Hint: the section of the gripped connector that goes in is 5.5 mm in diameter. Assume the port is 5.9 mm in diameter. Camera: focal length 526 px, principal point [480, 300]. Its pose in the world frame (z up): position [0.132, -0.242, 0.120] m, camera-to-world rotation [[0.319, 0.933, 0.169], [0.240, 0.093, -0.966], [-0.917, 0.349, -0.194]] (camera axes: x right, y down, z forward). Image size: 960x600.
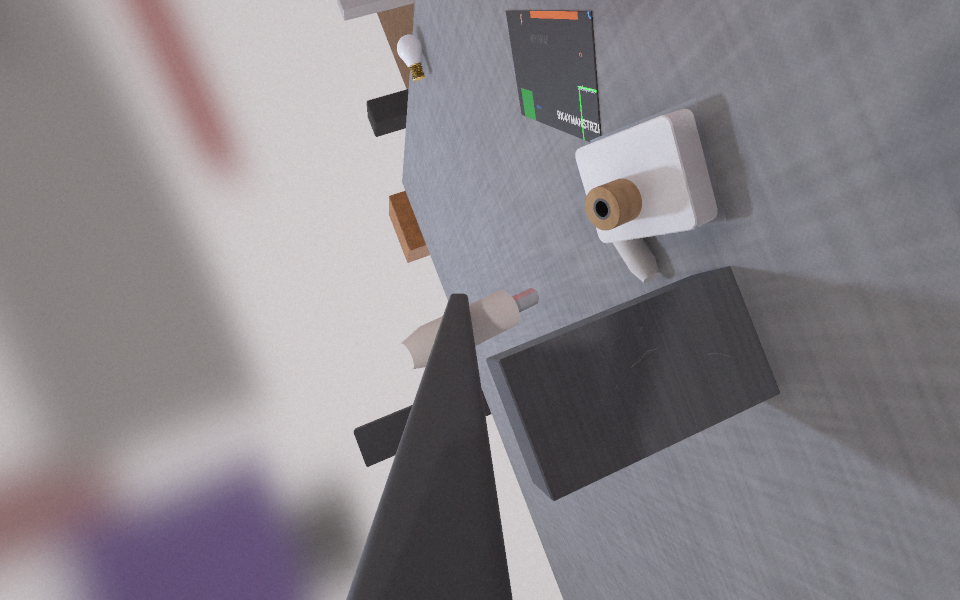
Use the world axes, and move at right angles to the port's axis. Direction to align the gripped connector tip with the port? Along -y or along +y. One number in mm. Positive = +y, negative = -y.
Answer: -7.0
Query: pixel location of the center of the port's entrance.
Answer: [601, 209]
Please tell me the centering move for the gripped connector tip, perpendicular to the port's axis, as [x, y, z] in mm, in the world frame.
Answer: [-16.1, -7.0, 2.3]
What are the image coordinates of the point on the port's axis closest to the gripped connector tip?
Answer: [505, 248]
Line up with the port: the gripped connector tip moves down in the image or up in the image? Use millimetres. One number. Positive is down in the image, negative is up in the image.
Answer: -17.1
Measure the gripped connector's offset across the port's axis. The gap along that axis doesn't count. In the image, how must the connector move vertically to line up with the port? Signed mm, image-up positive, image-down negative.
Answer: +17.1 mm
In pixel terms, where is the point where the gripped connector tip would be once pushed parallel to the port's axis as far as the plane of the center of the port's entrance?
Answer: [629, 249]
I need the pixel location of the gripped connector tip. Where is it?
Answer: [534, 295]
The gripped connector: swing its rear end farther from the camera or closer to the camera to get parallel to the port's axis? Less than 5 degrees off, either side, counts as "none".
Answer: none
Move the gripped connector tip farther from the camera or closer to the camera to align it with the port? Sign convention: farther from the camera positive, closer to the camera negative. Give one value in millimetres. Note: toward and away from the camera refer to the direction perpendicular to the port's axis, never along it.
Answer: 4.5
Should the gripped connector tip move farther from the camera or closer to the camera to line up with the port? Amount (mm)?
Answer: farther, 4.5 mm
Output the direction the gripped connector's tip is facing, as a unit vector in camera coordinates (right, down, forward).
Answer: [0.80, -0.36, 0.48]
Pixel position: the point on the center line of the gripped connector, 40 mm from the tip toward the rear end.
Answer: [424, 347]
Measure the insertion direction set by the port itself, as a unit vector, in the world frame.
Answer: [0.00, -0.31, -0.95]
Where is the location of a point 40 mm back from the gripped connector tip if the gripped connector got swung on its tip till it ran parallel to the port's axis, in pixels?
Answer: [424, 347]
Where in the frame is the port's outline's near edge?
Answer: [607, 206]
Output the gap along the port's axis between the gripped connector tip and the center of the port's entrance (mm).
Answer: 44.4 mm
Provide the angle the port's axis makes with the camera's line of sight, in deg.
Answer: 45 degrees
